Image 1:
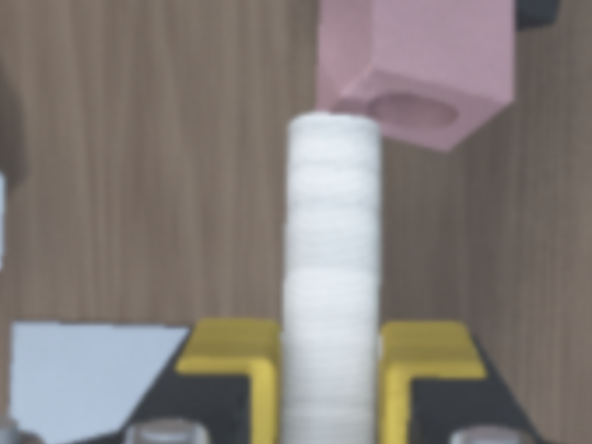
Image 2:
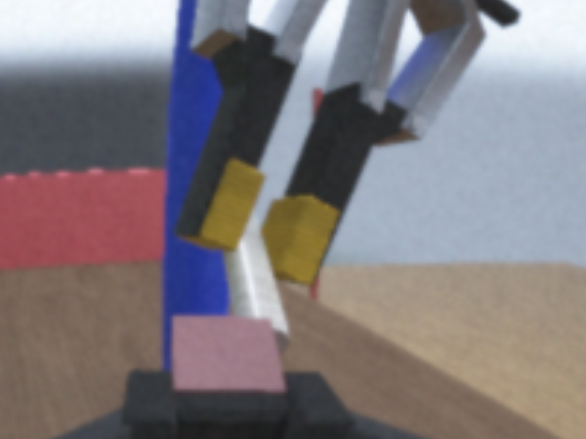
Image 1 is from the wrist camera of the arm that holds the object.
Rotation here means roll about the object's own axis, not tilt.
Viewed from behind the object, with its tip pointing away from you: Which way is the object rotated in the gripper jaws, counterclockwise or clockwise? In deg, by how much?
Clockwise, 9.2°
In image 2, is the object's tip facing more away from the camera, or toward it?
Toward
